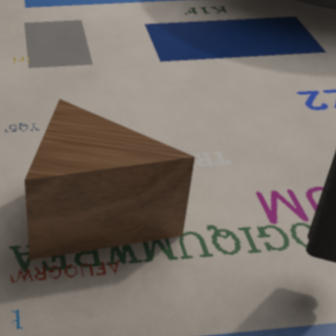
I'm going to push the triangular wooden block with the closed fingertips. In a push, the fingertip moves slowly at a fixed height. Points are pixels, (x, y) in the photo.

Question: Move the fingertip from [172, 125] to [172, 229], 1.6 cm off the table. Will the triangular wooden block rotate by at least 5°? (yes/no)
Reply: yes

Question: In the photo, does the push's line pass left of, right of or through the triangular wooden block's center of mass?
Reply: Right of it

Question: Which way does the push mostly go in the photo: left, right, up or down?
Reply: down
